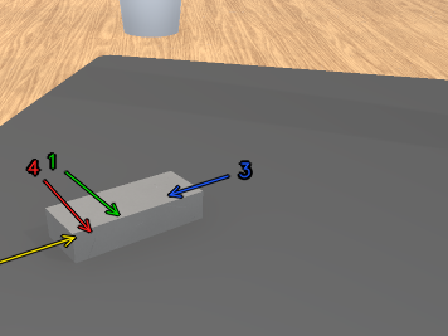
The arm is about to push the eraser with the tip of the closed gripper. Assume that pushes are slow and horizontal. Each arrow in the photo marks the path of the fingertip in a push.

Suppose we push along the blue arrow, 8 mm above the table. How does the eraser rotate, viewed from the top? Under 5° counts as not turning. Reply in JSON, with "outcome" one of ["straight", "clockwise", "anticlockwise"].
{"outcome": "straight"}
